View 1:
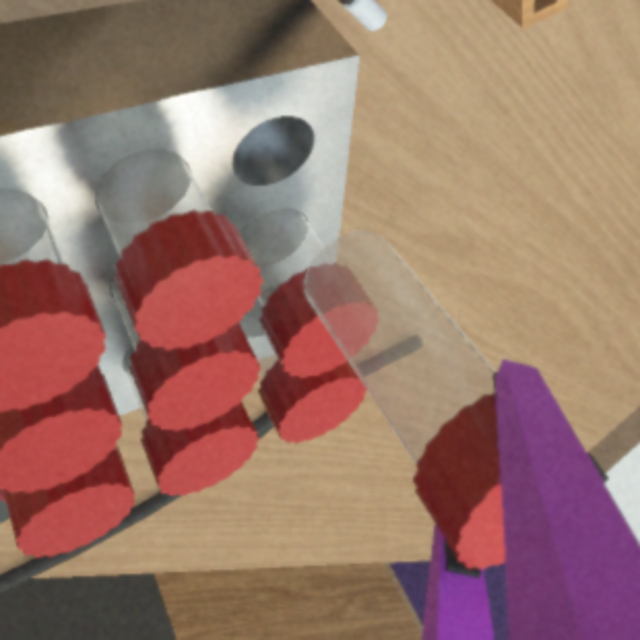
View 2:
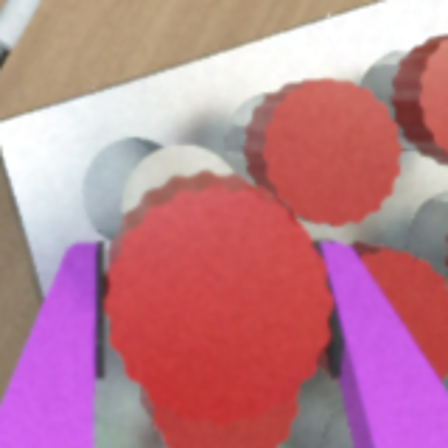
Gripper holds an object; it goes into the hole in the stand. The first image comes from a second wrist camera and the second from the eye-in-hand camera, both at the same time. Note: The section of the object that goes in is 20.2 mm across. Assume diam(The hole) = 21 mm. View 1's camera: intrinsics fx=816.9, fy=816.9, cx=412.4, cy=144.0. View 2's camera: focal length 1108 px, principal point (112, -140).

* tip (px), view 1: (346, 268)
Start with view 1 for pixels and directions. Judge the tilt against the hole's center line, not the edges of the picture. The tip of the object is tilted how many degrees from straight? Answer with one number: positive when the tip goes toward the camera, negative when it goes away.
-10°
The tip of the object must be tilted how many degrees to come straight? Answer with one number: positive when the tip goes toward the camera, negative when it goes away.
+10°
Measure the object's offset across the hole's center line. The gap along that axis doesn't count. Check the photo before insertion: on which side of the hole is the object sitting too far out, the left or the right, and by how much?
The left, 0.8 mm
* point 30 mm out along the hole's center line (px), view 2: (164, 205)
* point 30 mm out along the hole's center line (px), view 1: (332, 238)
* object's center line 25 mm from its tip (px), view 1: (406, 348)
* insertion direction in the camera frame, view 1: [-0.51, -0.61, 0.60]
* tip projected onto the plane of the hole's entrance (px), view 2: (142, 189)
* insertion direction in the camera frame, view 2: [-0.15, 0.21, 0.96]
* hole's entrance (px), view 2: (134, 191)
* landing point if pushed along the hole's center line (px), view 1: (273, 157)
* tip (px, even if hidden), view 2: (183, 206)
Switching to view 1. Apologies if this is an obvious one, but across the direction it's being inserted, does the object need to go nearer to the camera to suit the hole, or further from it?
nearer
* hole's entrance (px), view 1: (274, 151)
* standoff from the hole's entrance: 37.4 mm
